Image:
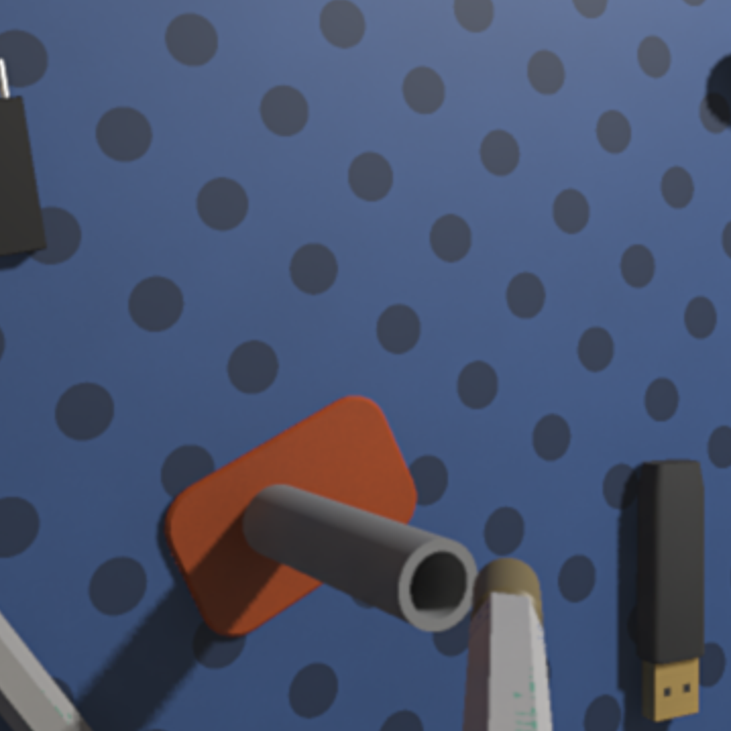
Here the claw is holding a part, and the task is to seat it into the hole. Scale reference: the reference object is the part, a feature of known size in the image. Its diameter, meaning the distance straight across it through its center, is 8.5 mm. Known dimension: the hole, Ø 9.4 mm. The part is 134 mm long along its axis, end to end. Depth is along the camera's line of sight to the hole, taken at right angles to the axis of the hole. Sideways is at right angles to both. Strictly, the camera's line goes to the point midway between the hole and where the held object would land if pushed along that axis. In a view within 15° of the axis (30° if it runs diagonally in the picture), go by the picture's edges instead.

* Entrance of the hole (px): [438, 585]
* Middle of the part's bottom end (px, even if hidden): [506, 588]
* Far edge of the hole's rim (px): [465, 594]
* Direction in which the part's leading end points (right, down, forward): [-0.03, 0.00, 1.00]
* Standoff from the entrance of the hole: 20.8 mm
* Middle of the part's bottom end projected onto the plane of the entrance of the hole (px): [427, 559]
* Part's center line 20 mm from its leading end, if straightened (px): [599, 623]

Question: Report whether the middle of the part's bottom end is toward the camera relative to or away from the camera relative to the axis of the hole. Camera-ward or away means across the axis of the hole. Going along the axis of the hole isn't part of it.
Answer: Toward

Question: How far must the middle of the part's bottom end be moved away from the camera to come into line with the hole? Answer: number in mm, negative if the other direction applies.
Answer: +3.1

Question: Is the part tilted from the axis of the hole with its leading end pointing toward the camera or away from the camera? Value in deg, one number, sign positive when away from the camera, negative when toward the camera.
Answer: +28

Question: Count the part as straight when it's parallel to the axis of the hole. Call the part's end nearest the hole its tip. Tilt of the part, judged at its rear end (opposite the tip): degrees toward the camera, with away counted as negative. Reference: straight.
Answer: 28°

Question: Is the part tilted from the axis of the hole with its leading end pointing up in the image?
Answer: Yes

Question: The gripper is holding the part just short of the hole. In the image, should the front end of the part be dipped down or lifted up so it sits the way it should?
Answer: down

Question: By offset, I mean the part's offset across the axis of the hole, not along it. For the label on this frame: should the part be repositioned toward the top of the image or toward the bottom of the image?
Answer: Bottom

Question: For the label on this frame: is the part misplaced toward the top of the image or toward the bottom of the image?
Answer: Top
